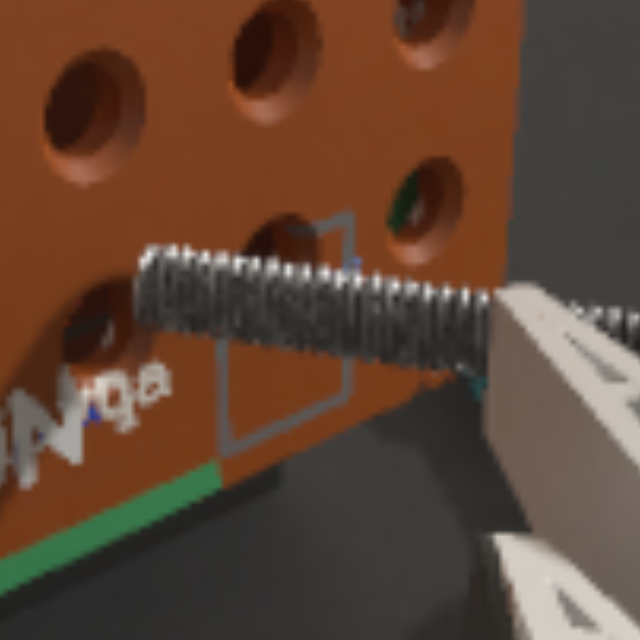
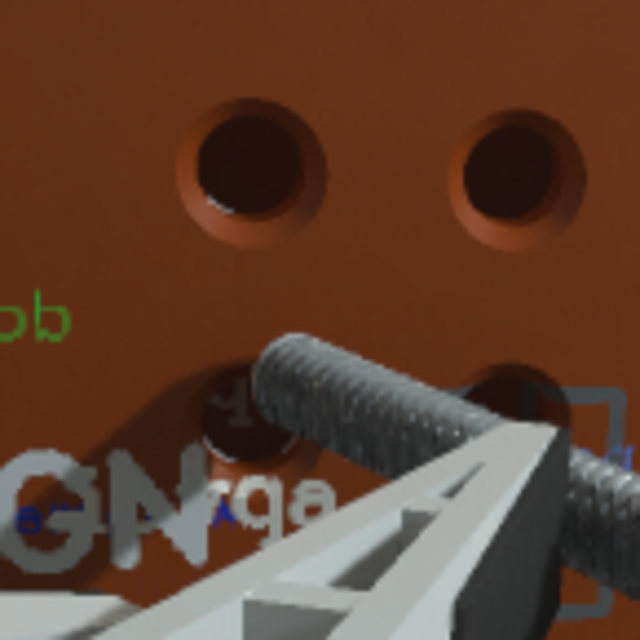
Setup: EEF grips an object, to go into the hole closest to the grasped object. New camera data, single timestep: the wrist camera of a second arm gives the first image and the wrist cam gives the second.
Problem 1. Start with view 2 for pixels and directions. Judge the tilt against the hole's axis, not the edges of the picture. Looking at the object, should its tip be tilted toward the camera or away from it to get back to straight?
away
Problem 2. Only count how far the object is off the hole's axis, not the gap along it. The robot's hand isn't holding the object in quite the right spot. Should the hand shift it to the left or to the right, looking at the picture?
It should shift it to the left.
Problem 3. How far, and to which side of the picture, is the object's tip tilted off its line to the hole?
26° to the left
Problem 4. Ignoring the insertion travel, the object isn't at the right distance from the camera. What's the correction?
Move it farther from the camera.
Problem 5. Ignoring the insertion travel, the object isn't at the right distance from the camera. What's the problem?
It's too close to the camera.
